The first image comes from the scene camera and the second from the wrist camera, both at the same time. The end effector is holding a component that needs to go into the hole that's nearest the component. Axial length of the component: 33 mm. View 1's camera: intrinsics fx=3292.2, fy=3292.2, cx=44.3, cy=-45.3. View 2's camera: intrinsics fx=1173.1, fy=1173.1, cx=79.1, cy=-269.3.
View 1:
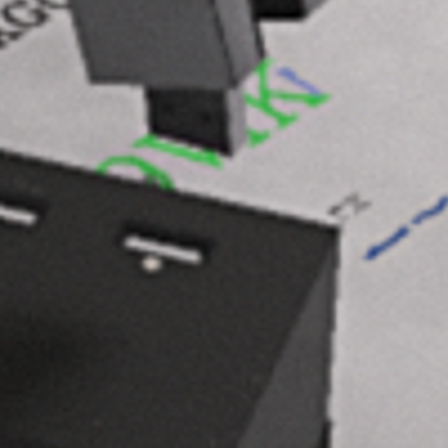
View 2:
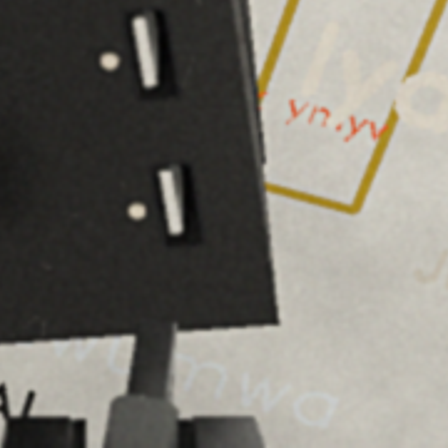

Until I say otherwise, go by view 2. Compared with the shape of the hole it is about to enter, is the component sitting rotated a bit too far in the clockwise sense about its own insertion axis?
Yes
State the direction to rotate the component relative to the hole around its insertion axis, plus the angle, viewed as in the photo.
counterclockwise, 10°
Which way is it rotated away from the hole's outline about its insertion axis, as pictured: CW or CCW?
CW
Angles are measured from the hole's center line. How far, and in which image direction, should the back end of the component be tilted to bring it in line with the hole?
5° to the right
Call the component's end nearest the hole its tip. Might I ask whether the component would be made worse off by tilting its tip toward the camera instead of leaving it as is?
No
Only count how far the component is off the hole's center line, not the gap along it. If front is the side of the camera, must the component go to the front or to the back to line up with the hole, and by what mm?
To the front, 5.3 mm.
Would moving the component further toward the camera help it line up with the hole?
Yes
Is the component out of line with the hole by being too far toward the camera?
No
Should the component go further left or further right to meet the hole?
right
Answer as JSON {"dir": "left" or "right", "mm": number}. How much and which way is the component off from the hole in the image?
{"dir": "left", "mm": 2.4}
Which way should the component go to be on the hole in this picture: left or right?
right
